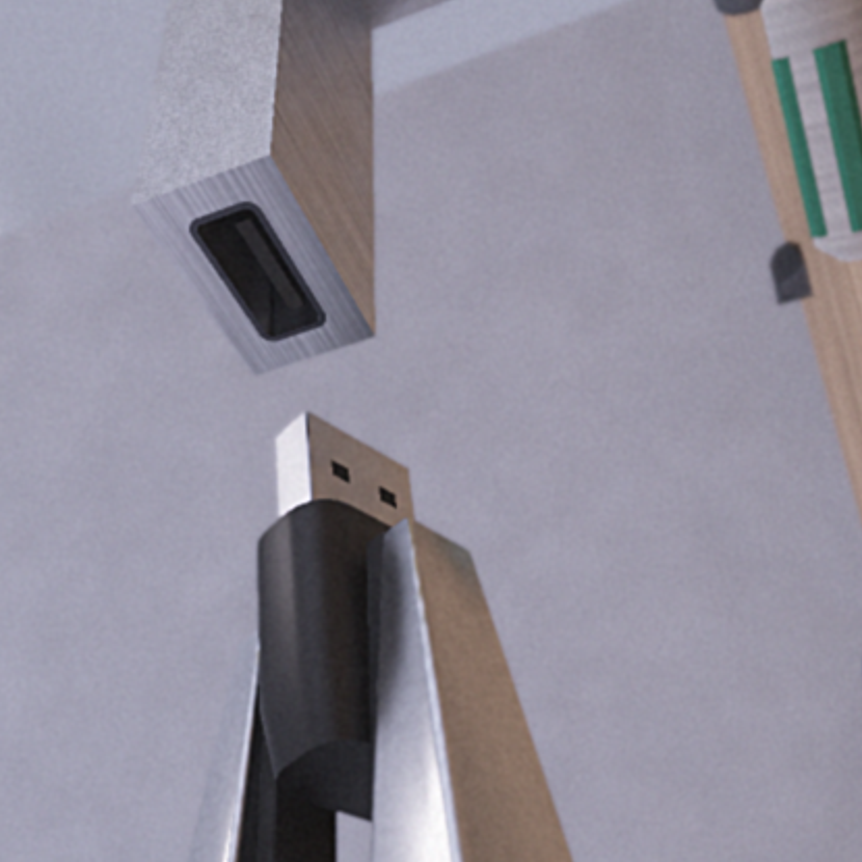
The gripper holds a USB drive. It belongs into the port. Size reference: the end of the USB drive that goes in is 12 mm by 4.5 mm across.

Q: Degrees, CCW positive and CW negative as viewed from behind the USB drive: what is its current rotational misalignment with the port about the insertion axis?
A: 25°
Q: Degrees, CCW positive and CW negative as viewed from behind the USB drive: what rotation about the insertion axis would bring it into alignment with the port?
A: -25°
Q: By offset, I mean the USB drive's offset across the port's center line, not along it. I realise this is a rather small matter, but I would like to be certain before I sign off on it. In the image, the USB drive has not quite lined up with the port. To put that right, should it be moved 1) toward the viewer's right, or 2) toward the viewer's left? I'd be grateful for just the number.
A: 2
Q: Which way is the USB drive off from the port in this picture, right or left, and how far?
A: Right, 8 mm
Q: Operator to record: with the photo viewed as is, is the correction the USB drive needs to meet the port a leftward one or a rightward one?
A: Leftward
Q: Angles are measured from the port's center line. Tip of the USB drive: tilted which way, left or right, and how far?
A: 4° to the left
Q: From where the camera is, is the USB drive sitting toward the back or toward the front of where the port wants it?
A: back
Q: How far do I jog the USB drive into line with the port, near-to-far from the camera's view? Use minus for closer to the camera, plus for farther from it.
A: -13 mm
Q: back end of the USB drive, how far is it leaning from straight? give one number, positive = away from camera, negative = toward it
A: -2°
